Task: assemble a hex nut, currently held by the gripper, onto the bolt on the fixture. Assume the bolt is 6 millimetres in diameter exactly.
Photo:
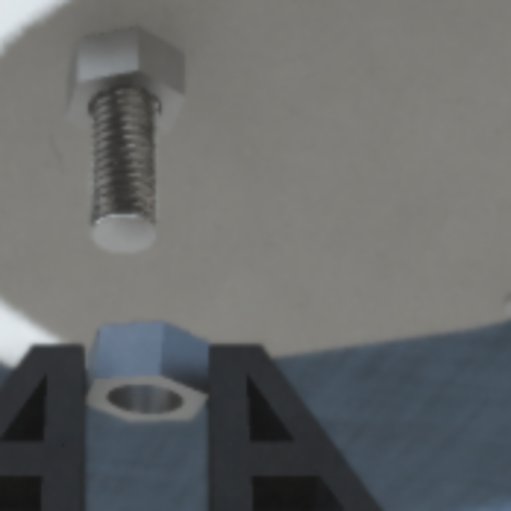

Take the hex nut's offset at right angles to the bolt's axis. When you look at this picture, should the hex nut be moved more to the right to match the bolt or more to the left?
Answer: left
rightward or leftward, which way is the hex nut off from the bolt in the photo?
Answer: rightward
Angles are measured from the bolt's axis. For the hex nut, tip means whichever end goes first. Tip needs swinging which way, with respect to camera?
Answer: Away from the camera.
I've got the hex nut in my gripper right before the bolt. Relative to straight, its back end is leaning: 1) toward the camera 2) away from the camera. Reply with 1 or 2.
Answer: 2
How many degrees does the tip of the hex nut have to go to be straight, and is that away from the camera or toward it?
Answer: 4.7°, away from the camera
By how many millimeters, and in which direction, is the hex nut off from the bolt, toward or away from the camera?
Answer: 5.1 mm away from the camera
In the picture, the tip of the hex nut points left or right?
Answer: right
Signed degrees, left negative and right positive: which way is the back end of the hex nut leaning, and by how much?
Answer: -3.9°
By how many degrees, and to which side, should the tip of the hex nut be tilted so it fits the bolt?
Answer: 3.9° to the left
